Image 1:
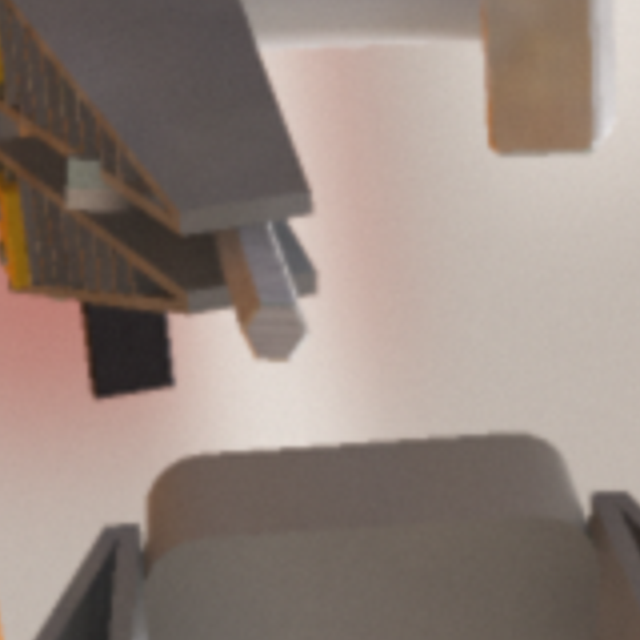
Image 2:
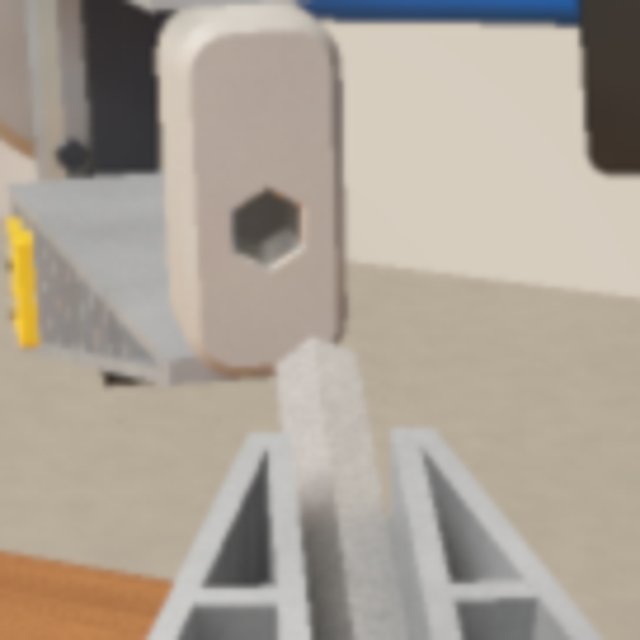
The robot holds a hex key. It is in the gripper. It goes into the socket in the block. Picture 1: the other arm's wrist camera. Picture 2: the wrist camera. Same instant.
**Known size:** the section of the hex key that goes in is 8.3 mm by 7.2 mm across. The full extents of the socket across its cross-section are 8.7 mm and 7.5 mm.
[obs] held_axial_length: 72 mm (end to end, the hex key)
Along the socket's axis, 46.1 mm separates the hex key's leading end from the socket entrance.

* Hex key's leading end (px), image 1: [275, 332]
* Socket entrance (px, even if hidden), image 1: [325, 518]
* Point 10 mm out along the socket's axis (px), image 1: [319, 465]
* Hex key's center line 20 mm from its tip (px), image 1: [259, 282]
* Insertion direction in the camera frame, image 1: [0.02, 0.56, -0.83]
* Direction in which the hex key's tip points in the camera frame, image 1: [0.08, 0.44, -0.90]
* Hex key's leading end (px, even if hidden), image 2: [318, 378]
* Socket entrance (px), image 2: [268, 229]
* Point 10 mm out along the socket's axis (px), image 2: [284, 250]
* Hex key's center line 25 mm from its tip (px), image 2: [334, 489]
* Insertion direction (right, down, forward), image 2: [-0.12, -0.33, 0.94]
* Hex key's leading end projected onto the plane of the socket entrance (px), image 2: [239, 258]
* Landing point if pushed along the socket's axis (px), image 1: [296, 549]
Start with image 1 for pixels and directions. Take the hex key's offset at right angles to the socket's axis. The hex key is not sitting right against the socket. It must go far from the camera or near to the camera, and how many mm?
Near to the camera, by 3.1 mm.
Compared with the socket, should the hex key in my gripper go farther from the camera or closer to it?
It should go closer to the camera.
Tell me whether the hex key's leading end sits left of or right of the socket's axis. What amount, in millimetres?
3.1 mm left
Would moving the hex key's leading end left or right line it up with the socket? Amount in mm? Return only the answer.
3.1 mm right
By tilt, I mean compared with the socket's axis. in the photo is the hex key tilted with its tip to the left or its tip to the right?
right
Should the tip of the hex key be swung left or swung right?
It should be swung left.
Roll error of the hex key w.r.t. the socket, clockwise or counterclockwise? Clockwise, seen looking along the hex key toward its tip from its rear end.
Counterclockwise
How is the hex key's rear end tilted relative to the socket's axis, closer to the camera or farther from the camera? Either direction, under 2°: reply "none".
Farther
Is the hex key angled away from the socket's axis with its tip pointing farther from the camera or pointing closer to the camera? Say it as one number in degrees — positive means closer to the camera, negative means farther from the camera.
8
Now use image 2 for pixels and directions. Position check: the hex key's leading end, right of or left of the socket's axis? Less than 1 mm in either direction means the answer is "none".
Left
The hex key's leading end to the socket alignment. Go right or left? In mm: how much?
3.1 mm right
